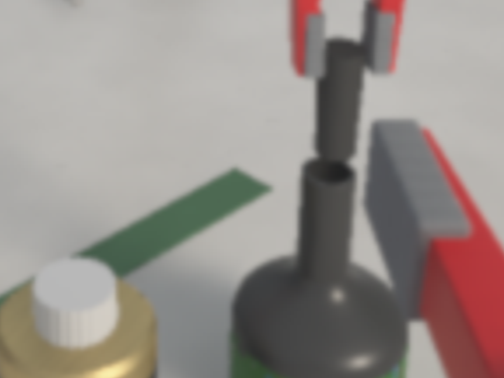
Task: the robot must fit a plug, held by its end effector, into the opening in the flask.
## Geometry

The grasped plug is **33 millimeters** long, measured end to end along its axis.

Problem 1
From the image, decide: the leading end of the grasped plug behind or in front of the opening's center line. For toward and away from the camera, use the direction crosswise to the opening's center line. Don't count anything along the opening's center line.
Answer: In front

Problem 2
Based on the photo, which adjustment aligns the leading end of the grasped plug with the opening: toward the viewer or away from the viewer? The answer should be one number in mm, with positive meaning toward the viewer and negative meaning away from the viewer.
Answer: -4

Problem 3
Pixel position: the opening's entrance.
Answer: (329, 170)

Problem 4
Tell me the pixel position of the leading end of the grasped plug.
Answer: (334, 150)

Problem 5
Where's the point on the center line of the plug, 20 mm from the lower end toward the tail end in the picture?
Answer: (339, 89)

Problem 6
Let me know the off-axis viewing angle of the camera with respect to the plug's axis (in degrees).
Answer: 59

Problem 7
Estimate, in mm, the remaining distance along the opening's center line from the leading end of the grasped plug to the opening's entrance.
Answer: 9 mm

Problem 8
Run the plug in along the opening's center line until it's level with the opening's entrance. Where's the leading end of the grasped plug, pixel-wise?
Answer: (333, 177)
